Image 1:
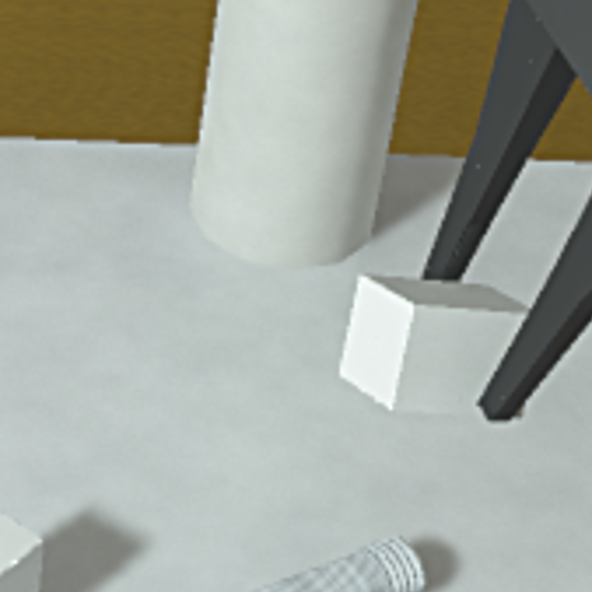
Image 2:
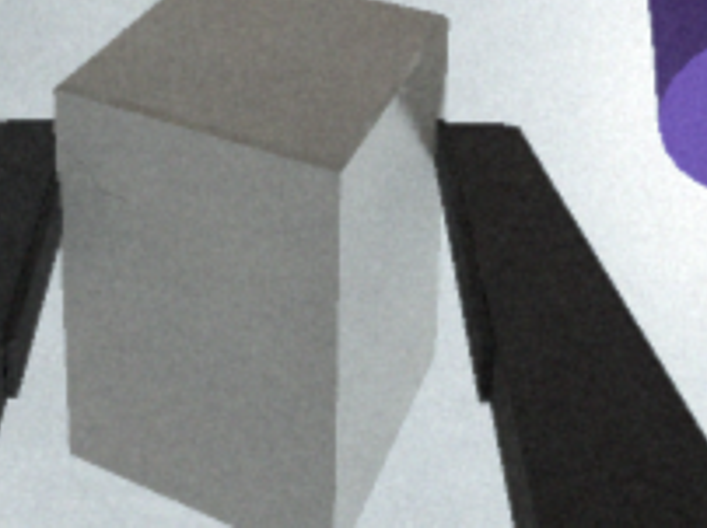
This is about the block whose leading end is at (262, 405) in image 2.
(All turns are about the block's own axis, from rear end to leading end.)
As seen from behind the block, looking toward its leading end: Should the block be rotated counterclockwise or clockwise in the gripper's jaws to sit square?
counterclockwise

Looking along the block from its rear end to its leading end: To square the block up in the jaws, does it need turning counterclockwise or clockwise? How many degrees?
counterclockwise, 25°
